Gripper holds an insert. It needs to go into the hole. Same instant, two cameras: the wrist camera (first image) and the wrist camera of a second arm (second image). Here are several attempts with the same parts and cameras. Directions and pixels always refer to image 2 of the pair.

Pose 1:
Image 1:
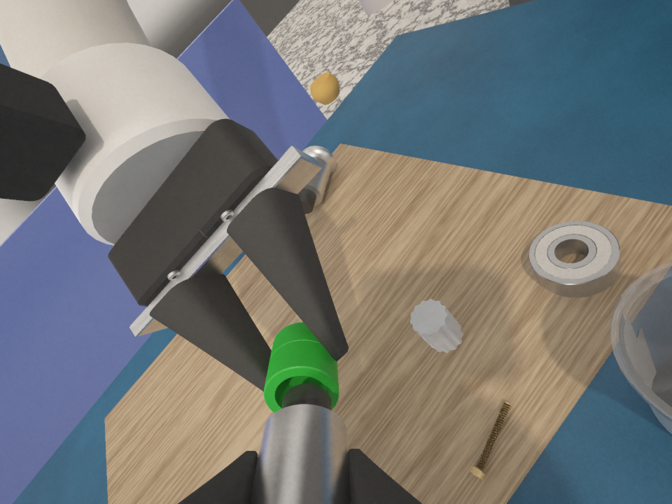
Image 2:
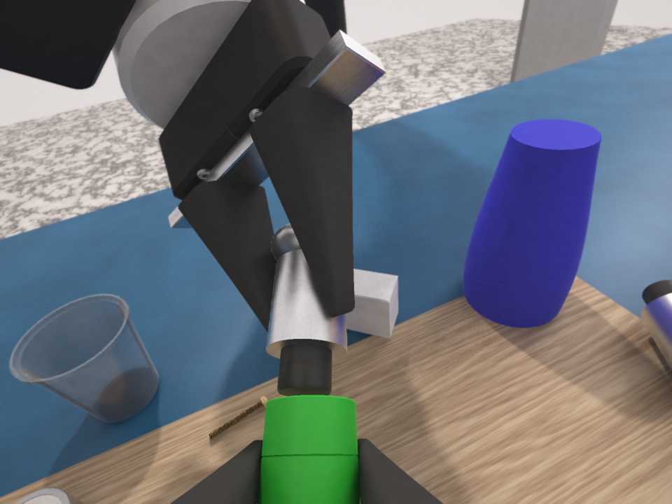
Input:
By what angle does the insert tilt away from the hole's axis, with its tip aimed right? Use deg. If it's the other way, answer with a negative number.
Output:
-2
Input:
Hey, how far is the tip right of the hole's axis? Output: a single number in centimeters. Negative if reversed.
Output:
-0.21
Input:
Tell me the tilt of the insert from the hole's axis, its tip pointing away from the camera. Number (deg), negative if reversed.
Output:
0
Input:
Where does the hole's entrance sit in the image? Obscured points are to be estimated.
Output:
[311, 402]
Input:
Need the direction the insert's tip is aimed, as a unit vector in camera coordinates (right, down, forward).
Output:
[-0.01, 0.84, -0.54]

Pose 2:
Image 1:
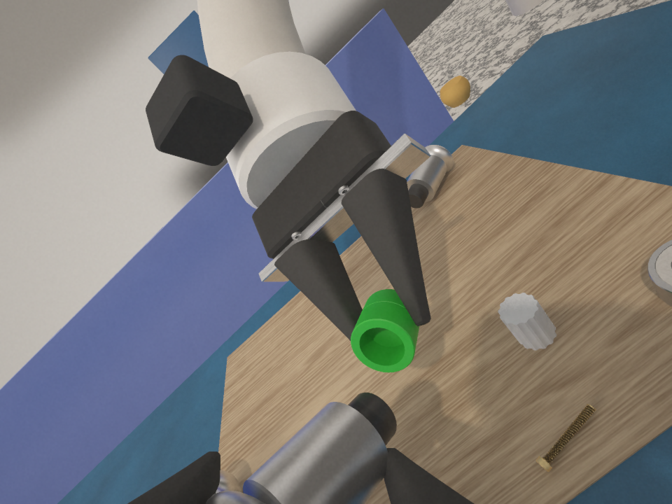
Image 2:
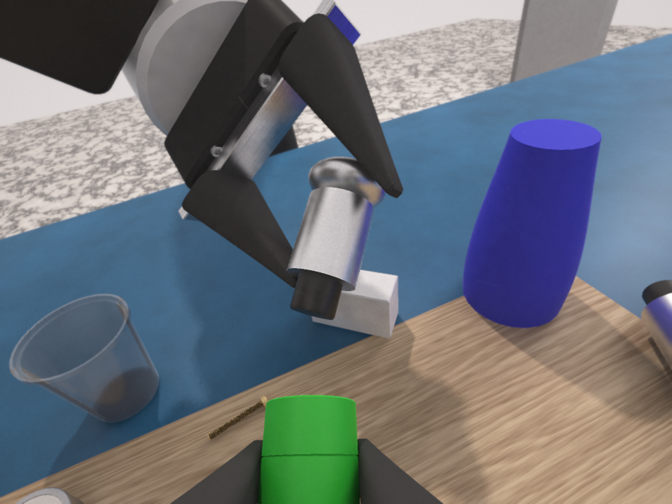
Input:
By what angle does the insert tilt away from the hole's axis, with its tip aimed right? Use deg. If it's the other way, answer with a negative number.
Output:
-14
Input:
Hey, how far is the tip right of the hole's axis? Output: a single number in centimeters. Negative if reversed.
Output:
-0.05
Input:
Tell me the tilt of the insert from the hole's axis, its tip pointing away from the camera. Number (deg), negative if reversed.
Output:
16
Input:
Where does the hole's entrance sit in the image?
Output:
[311, 402]
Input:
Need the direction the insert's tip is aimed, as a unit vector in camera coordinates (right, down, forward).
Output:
[-0.25, 0.93, -0.28]

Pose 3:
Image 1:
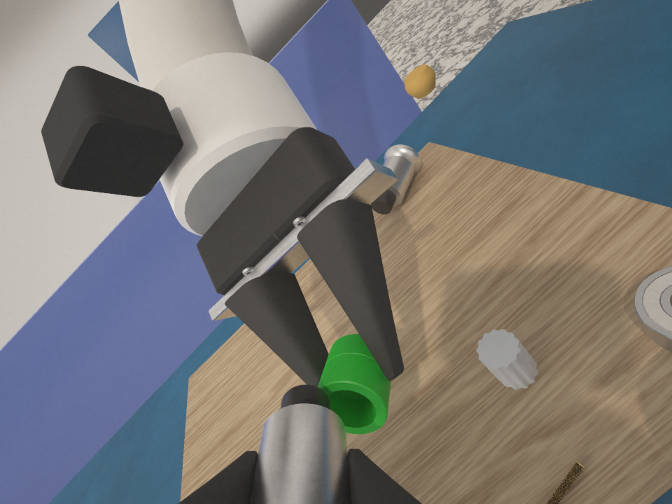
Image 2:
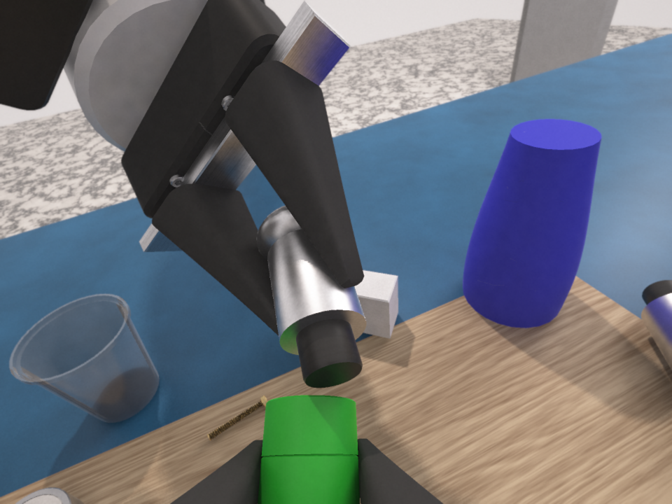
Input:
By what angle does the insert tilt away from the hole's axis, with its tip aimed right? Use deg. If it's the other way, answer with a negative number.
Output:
13
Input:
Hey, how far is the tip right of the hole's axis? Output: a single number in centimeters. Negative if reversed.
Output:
0.60
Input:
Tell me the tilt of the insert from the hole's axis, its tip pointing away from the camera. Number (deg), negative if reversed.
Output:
-9
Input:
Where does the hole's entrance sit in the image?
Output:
[311, 402]
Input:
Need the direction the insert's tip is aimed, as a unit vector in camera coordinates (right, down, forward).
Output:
[0.24, 0.74, -0.63]

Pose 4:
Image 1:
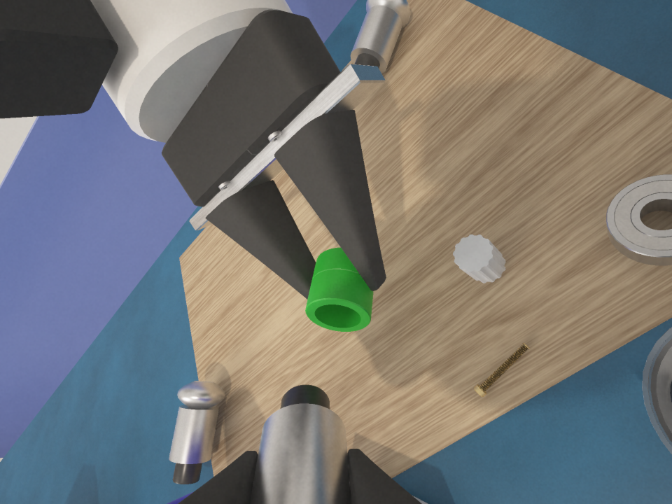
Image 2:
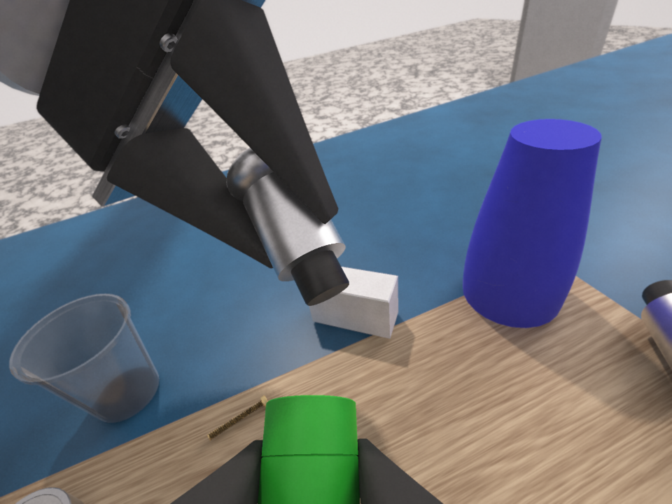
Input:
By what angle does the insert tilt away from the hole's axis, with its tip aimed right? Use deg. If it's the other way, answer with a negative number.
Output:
27
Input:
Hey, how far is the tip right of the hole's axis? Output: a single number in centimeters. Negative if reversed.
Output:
0.49
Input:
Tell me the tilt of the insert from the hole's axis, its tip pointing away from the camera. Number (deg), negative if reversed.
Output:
13
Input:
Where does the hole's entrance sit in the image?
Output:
[311, 402]
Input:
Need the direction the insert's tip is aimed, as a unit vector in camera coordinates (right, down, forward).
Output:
[0.45, 0.85, -0.28]
